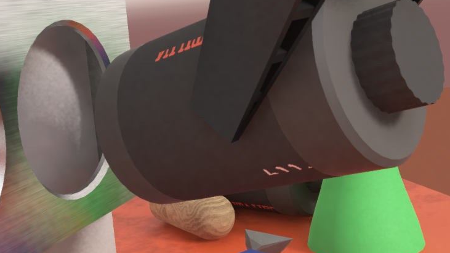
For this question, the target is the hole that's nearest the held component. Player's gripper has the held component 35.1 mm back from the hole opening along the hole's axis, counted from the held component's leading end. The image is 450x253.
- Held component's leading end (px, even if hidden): (153, 125)
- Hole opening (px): (74, 109)
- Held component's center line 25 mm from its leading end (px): (201, 112)
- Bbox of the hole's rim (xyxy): [21, 25, 116, 194]
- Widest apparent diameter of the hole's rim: 169 px
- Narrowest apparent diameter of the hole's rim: 95 px
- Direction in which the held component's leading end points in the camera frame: [-0.69, 0.20, 0.70]
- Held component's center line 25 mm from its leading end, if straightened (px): (214, 124)
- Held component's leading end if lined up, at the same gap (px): (151, 107)
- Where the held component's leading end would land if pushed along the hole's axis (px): (77, 127)
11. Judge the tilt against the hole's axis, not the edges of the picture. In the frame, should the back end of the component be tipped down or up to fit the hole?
down
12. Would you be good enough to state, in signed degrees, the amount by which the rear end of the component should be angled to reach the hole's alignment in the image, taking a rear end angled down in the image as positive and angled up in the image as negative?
+11°
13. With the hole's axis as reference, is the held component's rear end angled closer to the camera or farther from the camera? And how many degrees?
19° closer
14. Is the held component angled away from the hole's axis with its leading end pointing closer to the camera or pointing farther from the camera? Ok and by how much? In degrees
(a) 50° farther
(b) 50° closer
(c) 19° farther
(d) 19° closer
c
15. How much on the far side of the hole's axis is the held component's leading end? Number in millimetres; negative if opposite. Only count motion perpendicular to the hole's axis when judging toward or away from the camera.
2
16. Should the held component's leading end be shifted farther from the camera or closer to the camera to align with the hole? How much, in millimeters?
2 mm closer
